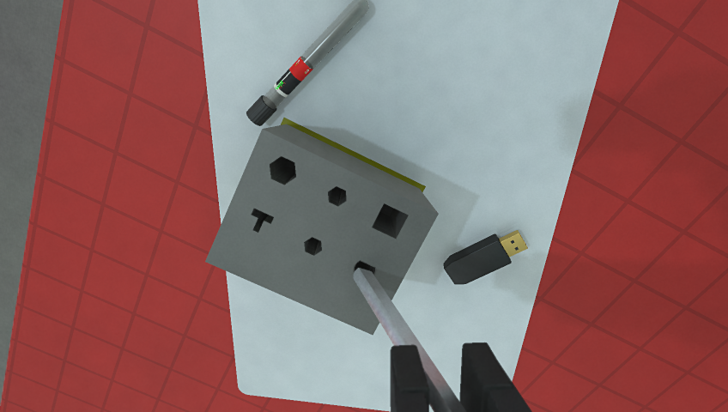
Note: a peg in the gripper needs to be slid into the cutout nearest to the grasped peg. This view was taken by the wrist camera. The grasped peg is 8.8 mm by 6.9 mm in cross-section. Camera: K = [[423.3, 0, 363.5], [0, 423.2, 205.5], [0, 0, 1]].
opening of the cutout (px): (364, 269)
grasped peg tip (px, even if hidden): (362, 273)
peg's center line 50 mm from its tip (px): (415, 356)
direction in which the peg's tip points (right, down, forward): [-0.38, -0.45, 0.81]
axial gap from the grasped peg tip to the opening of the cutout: 2.4 mm
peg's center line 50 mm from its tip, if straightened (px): (363, 330)
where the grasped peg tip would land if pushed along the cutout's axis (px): (362, 271)
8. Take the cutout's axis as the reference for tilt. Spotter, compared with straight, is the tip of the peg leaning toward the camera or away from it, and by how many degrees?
Toward the camera, 17°
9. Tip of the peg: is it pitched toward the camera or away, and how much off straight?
Toward, 17°
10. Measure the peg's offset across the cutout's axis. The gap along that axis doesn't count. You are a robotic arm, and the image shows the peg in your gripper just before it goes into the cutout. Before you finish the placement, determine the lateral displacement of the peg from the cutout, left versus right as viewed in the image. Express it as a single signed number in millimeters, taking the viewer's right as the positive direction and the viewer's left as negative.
-1.3 mm
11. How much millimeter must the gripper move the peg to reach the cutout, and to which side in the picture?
1.3 mm to the right
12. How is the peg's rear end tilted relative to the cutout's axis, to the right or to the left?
right
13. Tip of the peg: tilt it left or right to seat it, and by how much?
Right by 21°
